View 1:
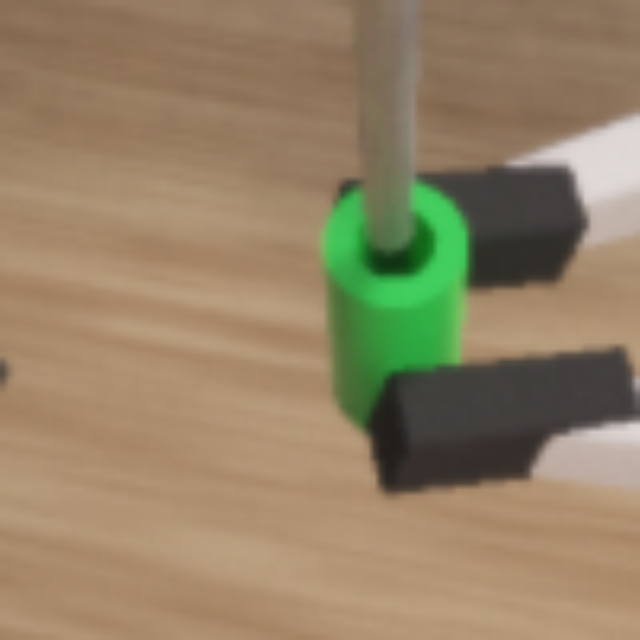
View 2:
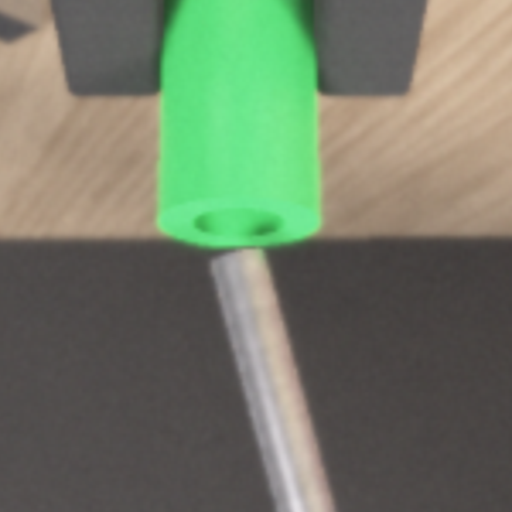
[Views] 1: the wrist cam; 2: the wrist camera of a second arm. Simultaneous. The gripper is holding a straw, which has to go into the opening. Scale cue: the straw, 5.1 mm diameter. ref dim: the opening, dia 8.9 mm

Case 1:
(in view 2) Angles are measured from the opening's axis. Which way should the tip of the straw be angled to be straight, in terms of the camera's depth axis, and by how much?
Away from the camera, 3°
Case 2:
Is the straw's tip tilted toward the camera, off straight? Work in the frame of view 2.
Yes.
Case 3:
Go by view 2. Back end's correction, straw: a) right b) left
b
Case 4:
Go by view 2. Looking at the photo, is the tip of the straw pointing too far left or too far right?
It's pointing too far left.
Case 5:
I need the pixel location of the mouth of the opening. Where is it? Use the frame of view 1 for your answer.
[395, 242]
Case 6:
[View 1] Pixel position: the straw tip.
[388, 228]
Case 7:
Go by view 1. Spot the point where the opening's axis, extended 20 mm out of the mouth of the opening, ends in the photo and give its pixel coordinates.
[395, 145]
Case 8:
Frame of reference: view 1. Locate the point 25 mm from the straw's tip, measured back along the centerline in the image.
[387, 165]
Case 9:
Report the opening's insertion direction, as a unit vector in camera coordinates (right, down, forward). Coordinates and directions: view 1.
[0.00, 0.55, 0.84]
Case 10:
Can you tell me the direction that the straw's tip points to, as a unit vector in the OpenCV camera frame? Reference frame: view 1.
[0.01, 0.31, 0.95]
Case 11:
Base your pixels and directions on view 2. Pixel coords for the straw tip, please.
[236, 257]
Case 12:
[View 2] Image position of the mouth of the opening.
[238, 223]
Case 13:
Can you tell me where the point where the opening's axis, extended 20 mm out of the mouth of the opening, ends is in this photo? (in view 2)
[238, 433]
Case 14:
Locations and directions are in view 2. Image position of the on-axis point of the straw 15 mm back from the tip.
[278, 410]
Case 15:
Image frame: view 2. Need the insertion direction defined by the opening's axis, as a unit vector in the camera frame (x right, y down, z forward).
[0.00, -0.96, 0.29]
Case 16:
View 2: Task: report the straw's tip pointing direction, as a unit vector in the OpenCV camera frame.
[-0.26, -0.94, 0.23]
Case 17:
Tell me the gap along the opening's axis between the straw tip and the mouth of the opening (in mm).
3.2 mm
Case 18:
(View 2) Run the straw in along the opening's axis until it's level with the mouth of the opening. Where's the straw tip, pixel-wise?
[237, 225]
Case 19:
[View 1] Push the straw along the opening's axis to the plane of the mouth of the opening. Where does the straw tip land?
[388, 242]
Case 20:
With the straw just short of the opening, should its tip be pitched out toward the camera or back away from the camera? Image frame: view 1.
Out toward the camera
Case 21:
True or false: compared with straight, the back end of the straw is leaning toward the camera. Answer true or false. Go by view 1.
true
